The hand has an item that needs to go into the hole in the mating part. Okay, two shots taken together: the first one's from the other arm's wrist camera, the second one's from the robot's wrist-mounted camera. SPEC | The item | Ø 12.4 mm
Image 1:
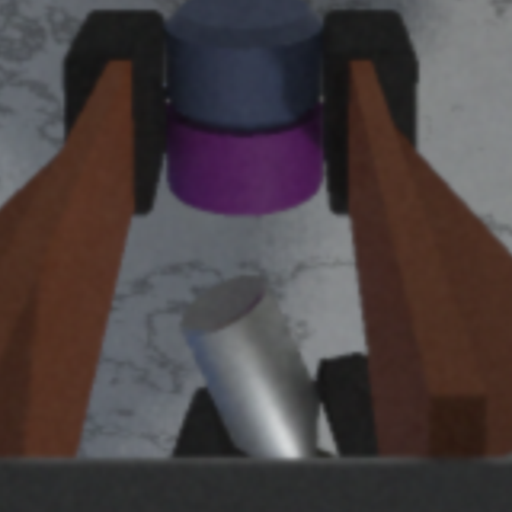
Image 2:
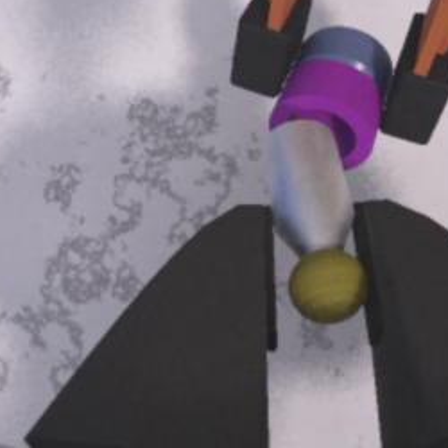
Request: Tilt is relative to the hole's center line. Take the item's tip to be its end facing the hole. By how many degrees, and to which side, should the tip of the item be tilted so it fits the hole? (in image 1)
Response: 24.1° to the right
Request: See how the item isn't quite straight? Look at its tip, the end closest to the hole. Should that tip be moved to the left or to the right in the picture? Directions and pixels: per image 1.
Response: Right
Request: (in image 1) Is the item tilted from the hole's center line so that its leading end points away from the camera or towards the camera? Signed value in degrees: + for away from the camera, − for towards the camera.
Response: +6.2
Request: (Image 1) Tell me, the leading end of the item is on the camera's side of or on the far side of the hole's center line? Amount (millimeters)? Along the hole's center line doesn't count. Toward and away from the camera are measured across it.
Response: 9.6 mm to the camera's side
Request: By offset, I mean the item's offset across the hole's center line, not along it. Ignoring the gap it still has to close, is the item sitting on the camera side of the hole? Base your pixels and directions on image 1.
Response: Yes
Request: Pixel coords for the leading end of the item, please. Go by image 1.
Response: [222, 301]
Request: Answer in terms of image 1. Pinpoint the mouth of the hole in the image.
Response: [245, 178]
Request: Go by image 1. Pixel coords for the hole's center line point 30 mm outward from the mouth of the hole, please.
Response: [245, 380]
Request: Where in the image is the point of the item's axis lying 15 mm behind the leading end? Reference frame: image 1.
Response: [270, 404]
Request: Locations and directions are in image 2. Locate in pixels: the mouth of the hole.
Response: [320, 135]
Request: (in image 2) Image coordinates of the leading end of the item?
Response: [297, 143]
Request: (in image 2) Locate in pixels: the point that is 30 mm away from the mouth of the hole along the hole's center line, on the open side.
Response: [272, 260]
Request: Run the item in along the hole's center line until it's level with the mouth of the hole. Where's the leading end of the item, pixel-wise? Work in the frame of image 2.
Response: [316, 97]
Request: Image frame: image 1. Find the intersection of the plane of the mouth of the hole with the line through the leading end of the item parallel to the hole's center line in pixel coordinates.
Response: [221, 213]
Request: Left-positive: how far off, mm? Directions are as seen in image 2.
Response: 3.2 mm
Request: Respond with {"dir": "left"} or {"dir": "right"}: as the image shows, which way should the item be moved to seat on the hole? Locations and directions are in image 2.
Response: {"dir": "right"}
